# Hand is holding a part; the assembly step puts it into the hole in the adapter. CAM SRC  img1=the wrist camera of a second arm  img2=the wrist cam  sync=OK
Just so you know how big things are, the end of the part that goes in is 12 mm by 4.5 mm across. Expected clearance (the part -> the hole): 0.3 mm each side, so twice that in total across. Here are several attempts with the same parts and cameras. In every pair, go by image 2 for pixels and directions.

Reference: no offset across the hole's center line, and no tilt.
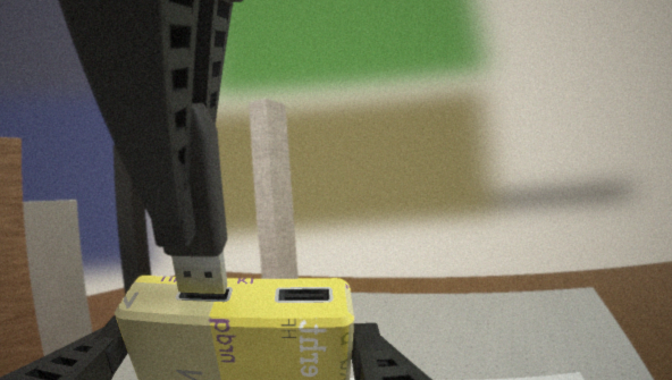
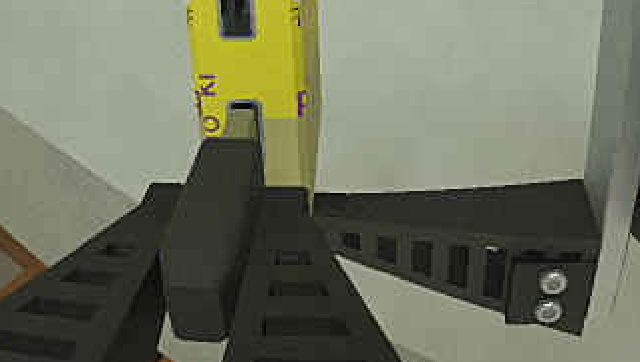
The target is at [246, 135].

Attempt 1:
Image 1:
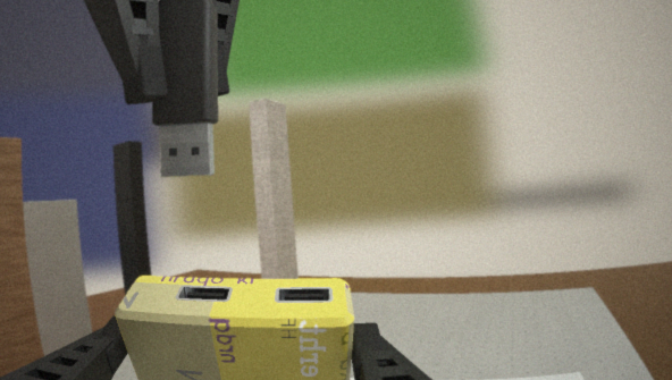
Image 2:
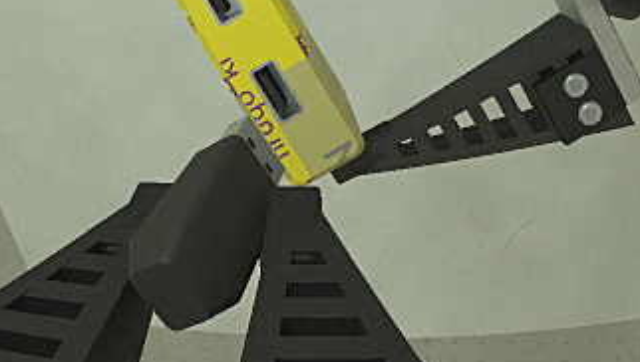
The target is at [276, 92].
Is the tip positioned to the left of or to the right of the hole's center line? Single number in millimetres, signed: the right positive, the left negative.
-3
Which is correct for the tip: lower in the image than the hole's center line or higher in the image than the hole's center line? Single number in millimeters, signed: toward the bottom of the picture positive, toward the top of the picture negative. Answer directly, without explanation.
3
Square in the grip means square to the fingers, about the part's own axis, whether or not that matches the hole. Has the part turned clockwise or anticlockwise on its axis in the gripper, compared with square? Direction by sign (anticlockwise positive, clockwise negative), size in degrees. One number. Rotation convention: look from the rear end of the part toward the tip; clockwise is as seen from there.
30.6
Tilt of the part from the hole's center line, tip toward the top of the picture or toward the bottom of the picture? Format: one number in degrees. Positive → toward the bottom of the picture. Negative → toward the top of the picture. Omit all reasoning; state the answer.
-7.7
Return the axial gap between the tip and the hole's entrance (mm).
30 mm

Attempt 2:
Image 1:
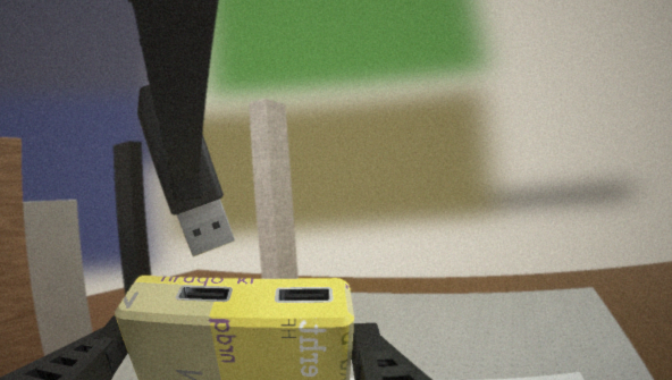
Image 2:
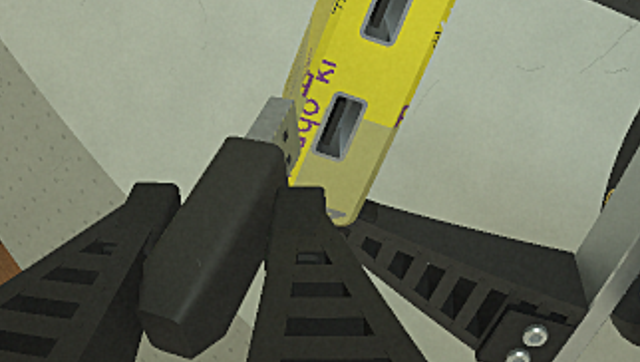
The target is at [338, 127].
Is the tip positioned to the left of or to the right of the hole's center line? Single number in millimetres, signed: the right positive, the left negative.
-9
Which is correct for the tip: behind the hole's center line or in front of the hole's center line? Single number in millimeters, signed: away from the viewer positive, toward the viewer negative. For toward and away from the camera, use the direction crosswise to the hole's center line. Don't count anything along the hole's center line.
-4
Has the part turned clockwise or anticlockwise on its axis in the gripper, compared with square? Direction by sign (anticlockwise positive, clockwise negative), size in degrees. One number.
1.7
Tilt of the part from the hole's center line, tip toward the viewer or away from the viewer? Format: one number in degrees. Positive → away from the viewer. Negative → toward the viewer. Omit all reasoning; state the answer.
-14.2
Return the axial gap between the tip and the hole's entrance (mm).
8 mm

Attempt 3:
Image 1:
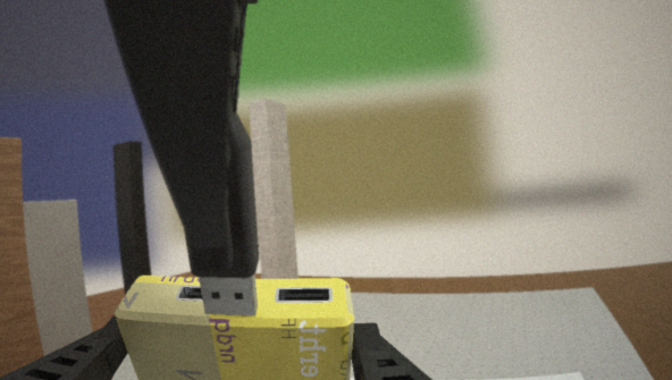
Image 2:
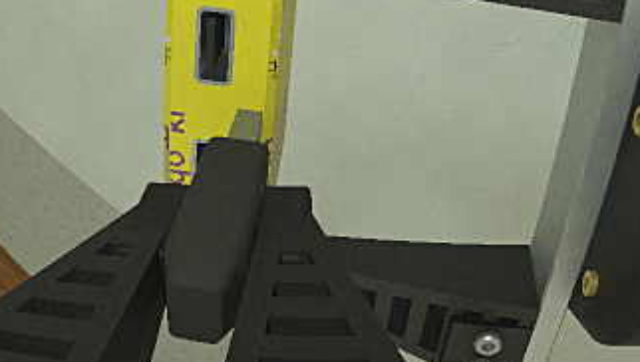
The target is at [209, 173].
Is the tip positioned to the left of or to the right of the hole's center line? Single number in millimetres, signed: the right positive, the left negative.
5
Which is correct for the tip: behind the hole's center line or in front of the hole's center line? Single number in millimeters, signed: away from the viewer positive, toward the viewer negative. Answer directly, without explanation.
-10
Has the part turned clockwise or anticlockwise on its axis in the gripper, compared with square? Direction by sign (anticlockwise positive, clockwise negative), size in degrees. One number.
-8.2
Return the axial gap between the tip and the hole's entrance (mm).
0 mm

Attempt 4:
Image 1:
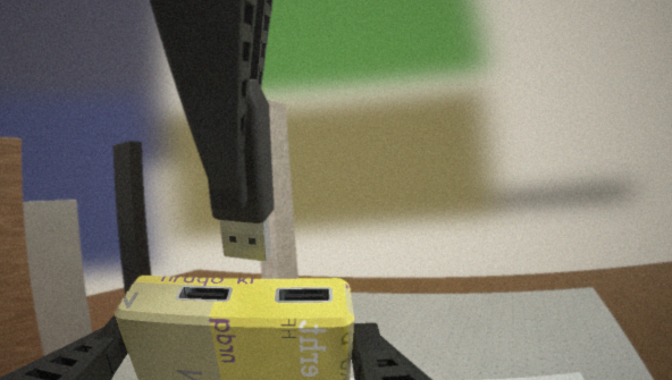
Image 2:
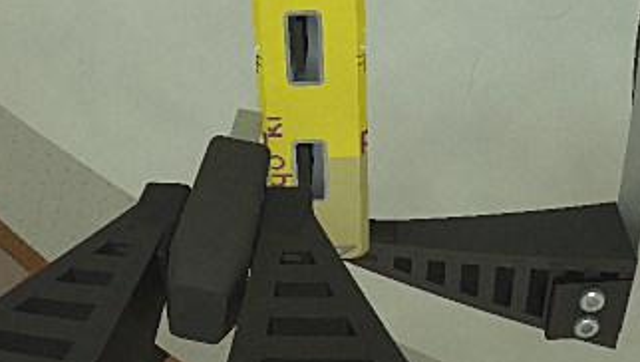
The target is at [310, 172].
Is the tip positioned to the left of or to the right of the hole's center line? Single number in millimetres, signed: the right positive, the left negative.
-12
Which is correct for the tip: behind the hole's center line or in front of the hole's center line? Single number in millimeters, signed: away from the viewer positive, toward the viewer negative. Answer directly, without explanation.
-8
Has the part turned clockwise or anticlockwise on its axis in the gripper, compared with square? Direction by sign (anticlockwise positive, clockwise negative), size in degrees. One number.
-12.5
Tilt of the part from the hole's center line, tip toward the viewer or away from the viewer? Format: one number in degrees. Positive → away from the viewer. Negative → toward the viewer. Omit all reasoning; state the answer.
0.0
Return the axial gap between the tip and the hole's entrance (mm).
5 mm

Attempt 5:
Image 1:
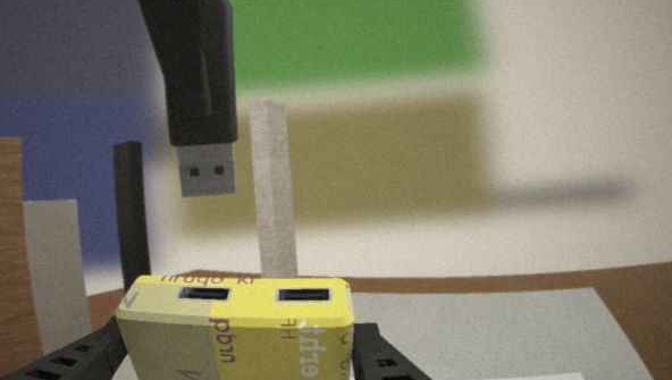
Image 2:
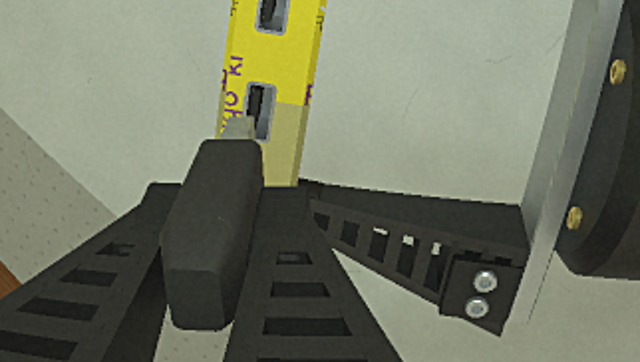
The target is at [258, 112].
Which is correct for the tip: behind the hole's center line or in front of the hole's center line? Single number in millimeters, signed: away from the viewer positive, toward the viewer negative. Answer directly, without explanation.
-5
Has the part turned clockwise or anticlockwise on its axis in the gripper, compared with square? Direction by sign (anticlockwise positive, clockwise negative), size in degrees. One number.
0.0
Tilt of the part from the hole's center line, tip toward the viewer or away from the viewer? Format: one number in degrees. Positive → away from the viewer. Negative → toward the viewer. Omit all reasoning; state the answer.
0.4
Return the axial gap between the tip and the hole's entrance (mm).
27 mm
